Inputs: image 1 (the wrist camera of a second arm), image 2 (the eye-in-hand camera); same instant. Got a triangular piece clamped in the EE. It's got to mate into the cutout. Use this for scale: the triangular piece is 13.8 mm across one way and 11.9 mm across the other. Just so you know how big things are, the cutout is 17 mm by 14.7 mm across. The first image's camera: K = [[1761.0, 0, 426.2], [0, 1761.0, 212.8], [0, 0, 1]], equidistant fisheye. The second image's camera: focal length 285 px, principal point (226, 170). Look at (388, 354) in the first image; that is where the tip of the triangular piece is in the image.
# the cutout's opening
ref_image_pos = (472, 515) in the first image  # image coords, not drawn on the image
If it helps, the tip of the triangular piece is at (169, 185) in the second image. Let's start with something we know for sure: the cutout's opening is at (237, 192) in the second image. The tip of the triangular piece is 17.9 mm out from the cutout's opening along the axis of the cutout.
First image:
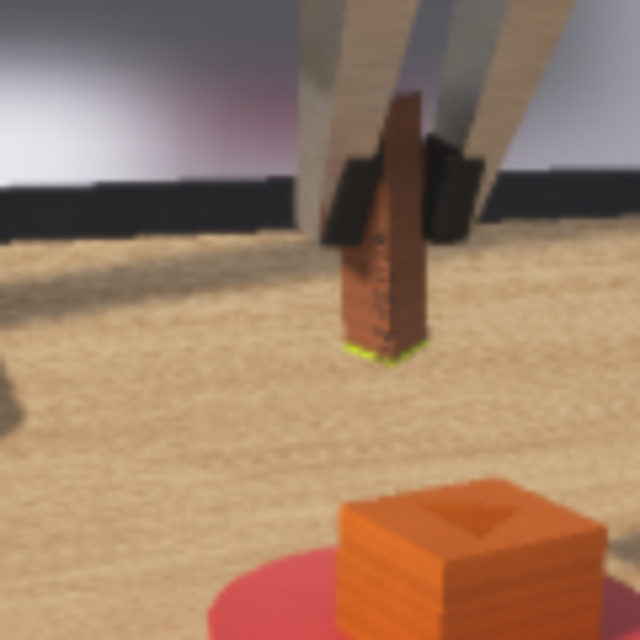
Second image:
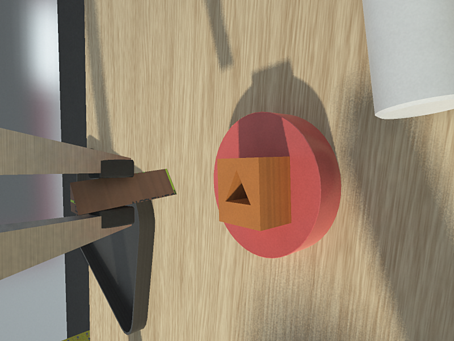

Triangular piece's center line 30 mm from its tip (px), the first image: (381, 169)
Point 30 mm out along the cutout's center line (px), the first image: (483, 319)
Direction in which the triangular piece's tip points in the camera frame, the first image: [0.03, 0.98, 0.21]
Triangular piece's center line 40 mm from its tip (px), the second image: (76, 202)
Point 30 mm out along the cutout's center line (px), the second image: (176, 200)
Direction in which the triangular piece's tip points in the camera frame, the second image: [0.77, -0.13, 0.62]
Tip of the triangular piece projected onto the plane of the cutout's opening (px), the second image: (200, 182)
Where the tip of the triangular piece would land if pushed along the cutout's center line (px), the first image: (383, 460)
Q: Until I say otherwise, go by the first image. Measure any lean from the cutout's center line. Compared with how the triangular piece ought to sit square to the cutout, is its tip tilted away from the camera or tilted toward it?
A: Away from the camera
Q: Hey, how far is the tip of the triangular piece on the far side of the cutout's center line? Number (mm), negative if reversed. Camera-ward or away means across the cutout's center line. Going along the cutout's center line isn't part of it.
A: +25
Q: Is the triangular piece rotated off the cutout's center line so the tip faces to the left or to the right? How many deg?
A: Right, 4°
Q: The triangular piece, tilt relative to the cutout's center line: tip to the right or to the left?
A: Right
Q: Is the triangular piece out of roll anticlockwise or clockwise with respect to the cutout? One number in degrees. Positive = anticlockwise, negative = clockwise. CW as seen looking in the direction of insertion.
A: 0
